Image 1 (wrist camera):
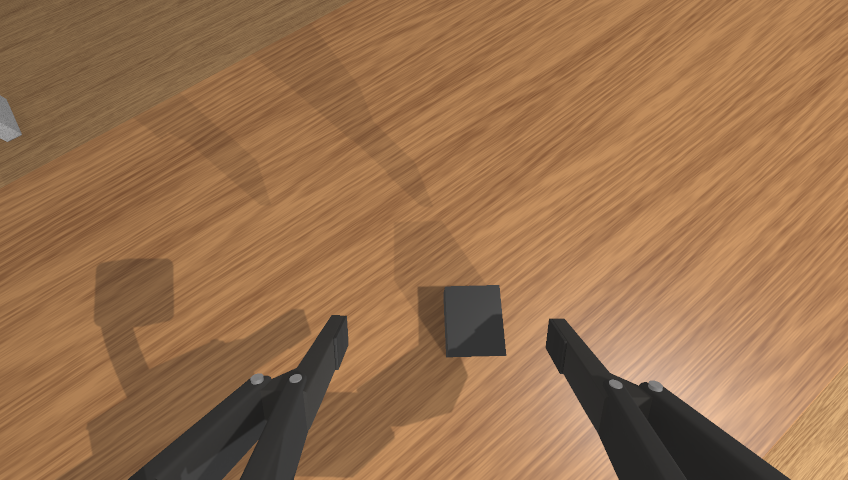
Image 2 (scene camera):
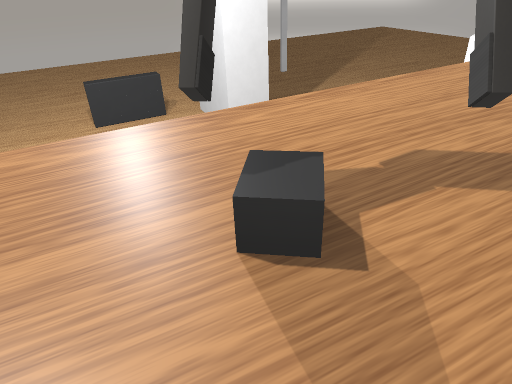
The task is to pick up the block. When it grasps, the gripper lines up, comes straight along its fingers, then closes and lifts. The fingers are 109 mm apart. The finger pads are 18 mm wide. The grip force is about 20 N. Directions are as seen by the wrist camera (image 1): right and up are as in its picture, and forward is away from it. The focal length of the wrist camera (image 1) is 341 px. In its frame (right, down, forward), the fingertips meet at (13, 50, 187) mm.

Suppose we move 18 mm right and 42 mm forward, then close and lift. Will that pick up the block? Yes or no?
Yes

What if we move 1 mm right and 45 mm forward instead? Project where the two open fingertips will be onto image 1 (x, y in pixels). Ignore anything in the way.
(364, 312) and (524, 315)

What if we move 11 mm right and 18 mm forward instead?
(372, 322) and (554, 324)

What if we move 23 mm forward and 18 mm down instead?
(356, 350) and (533, 353)

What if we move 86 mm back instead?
(284, 405) and (651, 412)

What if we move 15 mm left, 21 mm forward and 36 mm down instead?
(330, 380) and (509, 383)

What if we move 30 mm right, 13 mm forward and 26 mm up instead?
(402, 280) and (589, 282)

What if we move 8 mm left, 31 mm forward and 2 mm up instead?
(345, 314) and (516, 316)
